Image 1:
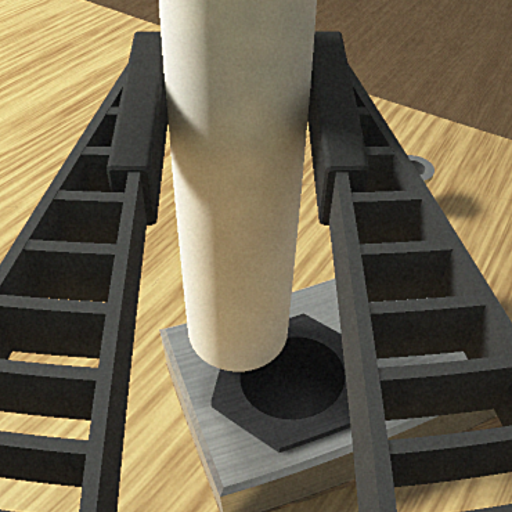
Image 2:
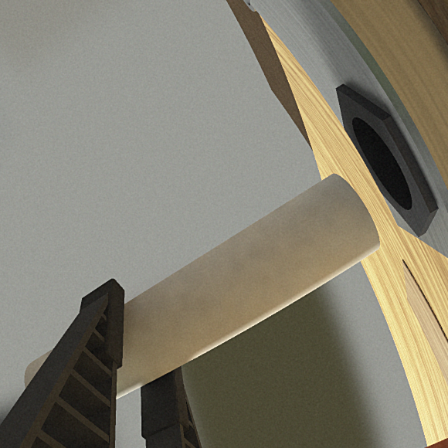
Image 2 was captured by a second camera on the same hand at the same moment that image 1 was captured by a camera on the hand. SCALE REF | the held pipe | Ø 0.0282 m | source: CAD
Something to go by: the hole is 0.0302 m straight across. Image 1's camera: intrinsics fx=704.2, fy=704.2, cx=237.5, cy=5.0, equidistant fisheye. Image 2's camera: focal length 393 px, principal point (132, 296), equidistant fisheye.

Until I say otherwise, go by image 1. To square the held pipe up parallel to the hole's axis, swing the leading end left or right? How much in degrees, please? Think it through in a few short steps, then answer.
Leading end at (238, 329)
50 mm back along its center line: (238, 218)
If it were straight, that would be at (225, 200)
The difference has a component of 12.3 px right
At about 4.25 px/mm, that's 12.3 / 4.25 = 2.9 mm
Its tail end leans asin(2.9 / 50) = 3° that way, so its leading end points left
Final answer: Right, 3°
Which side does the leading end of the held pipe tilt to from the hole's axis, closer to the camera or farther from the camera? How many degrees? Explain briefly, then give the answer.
If it were straight, the held pipe would be seen about 38° from end-on
It's seen about 31° from end-on
Its tail end leans 38 - 31 = 7° closer to the camera, so its leading end points farther from the camera
Final answer: Farther, 7°
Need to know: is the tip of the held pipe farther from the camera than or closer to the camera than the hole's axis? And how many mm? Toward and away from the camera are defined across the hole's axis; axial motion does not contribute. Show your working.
Image 1: leading end at (238, 329), hole at (292, 376)
Image 2: leading end at (354, 211), hole at (382, 163)
Let g be the gap along the axis, d the offset away from image 1's camera, and s the offset to the right in image 1
s ≈ -14.7 mm
In image 1 it looks 14.1 mm out along the axis: 0.56 g + 0.83 d + 0.05 s = 14.1
In image 2 it looks 16.1 mm out along the axis: 0.97 g + 0.22 d - 0.12 s = 16.1
Solving: g = 12.7 mm, d = 9.3 mm
Final answer: Farther, 9.3 mm
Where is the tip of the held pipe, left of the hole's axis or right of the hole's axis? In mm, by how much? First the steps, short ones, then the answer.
Leading end at (238, 329), hole at (292, 376)
Gap along the axis ≈ 12.7 mm
Pushed straight in, it lands at (240, 354)
Its miss has a component of 50.6 px left
Scale that way ≈ 3.44 px/mm
Offset = 50.6 / 3.44 = 14.7 mm
Final answer: Left, 14.7 mm
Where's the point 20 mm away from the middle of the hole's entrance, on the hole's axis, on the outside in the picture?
(292, 335)
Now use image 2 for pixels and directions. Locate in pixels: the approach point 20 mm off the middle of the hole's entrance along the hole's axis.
(326, 198)
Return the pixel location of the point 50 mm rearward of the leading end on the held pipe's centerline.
(226, 291)
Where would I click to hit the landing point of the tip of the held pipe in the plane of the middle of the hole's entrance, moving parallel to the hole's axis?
(386, 192)
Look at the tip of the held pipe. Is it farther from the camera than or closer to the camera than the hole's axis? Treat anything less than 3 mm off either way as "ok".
Farther
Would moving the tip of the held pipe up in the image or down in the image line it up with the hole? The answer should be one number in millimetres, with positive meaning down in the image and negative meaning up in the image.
-7.9
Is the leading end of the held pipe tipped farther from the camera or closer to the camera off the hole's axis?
Farther
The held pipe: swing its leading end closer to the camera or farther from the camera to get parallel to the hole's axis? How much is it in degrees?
Closer, 8°
